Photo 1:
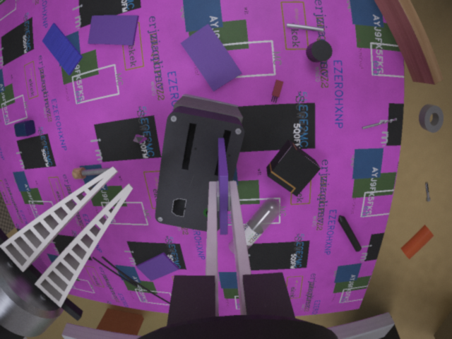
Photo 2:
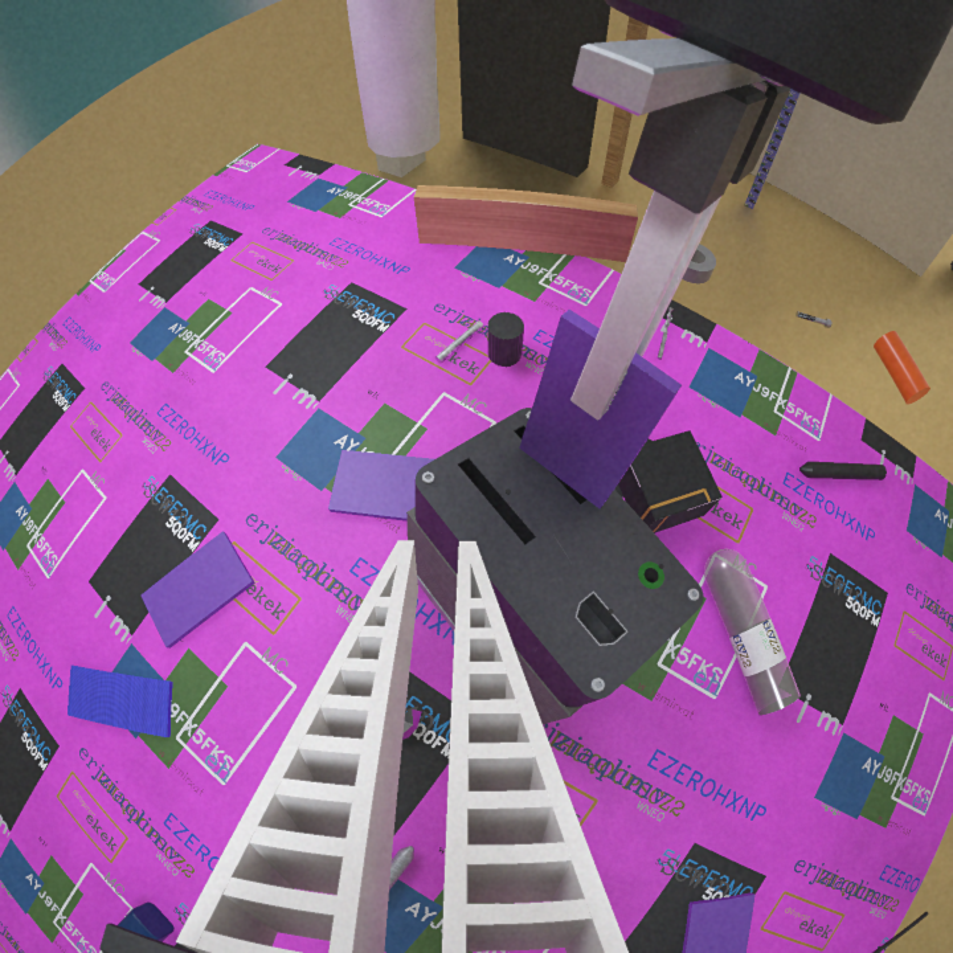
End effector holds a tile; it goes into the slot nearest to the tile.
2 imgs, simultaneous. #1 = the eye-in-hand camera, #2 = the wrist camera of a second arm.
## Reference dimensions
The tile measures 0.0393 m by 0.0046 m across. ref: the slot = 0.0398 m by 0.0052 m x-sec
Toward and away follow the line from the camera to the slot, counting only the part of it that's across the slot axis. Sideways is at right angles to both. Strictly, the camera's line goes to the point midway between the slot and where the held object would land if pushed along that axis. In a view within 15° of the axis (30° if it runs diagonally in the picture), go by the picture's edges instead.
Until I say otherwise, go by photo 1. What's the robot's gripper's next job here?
Twist the tile 12 deg clockwise, as seen from its back end. Shift the tile 1.7 mm to the right and 6.1 mm nearer to the camera. Then slide it straight in.
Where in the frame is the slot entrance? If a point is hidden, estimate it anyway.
(222,154)
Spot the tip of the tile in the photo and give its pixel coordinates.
(221,161)
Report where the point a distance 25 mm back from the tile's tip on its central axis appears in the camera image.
(221,173)
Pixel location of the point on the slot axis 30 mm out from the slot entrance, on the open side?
(223,168)
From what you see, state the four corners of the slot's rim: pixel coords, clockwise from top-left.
(224,130), (231,131), (220,176), (214,175)
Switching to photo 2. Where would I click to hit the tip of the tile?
(562,474)
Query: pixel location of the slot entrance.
(551,463)
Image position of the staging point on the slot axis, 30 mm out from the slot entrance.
(570,418)
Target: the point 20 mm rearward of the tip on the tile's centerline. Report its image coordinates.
(575,446)
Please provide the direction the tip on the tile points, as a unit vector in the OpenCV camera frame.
[-0.11, 0.49, 0.86]
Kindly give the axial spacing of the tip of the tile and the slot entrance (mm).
0.1
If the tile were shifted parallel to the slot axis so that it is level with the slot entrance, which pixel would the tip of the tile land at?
(562,474)
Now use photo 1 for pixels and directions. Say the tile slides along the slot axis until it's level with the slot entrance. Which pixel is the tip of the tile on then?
(221,161)
